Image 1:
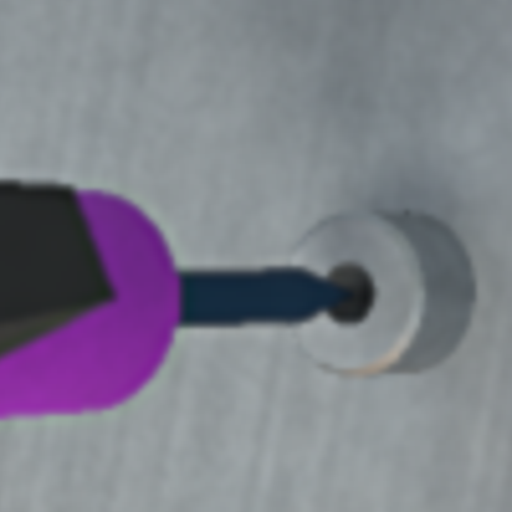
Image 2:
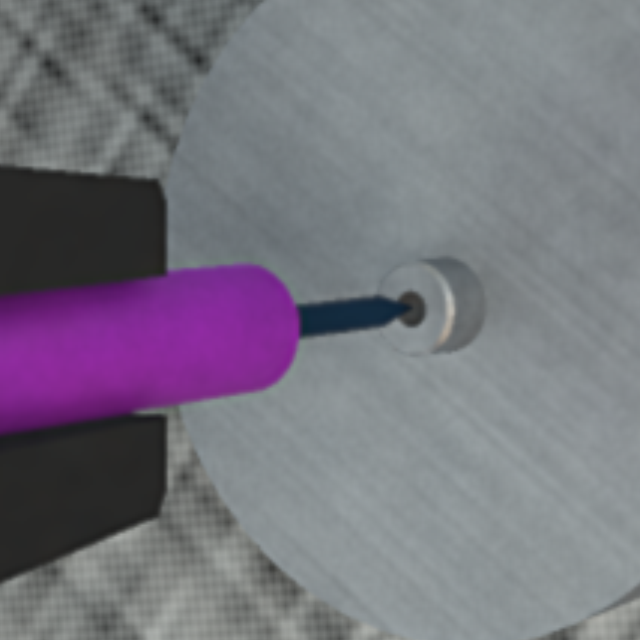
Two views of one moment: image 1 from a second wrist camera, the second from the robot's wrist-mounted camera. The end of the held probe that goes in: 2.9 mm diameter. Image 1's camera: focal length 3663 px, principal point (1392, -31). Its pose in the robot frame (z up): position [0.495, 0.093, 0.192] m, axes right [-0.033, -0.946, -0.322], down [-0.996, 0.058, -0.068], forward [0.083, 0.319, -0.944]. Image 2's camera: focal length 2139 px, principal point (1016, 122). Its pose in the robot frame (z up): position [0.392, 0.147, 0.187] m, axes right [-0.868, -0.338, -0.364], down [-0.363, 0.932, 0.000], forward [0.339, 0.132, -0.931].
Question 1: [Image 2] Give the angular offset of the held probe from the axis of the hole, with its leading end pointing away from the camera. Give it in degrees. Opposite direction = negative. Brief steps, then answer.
Leading end at (410, 307)
30 mm back along its center line: (158, 339)
If it were straight, that would be at (158, 340)
The difference has a component of 0.0 px towards the camera
At about 10.5 px/mm, that's 0.0 / 10.5 = 0.0 mm
Its back end leans asin(0.0 / 30) = 0° that way
So: 0
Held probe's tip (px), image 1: (349, 294)
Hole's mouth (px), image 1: (348, 294)
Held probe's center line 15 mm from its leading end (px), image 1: (162, 299)
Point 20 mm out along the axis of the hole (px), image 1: (92, 301)
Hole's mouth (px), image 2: (410, 309)
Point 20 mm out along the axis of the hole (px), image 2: (252, 329)
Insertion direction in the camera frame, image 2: [0.36, 0.00, 0.93]
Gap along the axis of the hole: 0.2 mm
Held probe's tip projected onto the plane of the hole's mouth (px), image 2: (411, 307)
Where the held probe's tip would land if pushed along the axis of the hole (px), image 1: (351, 294)
